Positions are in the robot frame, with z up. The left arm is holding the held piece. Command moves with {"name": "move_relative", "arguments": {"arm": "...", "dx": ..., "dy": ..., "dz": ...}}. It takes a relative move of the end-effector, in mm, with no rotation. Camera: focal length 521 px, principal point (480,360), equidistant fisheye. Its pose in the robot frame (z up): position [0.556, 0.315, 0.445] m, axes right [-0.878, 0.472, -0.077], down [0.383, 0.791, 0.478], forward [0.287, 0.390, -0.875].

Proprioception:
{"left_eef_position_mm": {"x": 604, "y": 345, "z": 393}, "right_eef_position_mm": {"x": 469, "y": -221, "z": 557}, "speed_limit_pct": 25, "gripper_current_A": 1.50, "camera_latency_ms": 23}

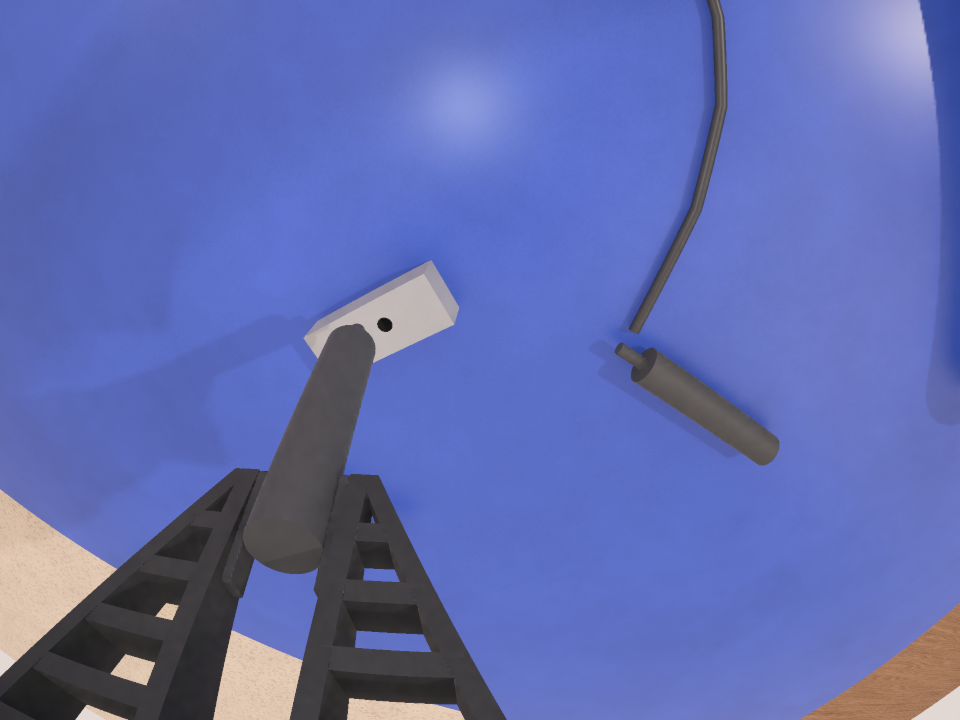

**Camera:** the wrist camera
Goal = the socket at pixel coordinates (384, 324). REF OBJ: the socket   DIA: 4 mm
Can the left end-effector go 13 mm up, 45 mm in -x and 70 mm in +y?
{"name": "move_relative", "arguments": {"arm": "left", "dx": -45, "dy": 70, "dz": 13}}
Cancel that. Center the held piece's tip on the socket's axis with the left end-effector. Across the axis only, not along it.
{"name": "move_relative", "arguments": {"arm": "left", "dx": 0, "dy": 6, "dz": 0}}
